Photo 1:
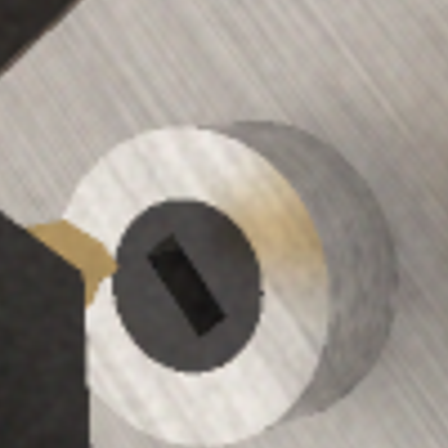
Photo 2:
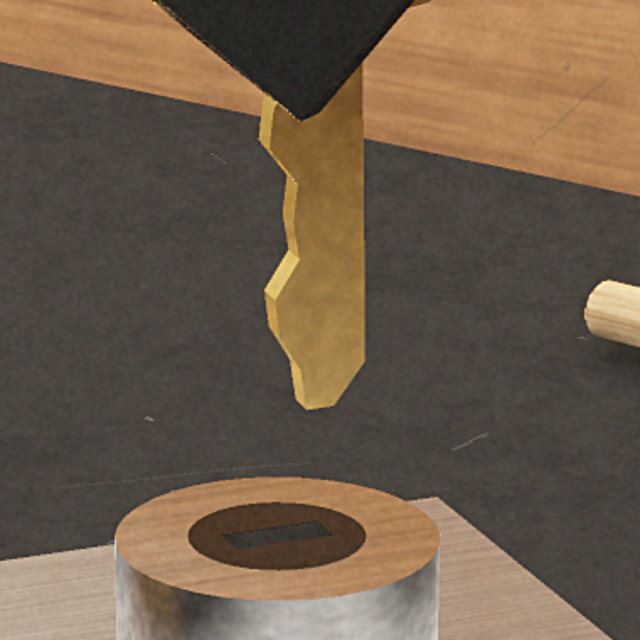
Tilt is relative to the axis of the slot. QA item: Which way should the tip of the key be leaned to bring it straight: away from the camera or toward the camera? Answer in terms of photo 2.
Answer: The tip should be leaned 2° toward the camera.

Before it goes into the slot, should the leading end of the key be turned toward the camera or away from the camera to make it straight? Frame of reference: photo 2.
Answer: toward

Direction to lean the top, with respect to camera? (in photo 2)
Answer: Away from the camera.

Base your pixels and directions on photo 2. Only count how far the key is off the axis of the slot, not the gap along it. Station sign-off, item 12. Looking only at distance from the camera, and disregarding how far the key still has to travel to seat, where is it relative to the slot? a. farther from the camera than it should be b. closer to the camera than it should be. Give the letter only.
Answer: a

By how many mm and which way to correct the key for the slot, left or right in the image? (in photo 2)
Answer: 2.6 mm left

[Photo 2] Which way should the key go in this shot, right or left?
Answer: It should go left.
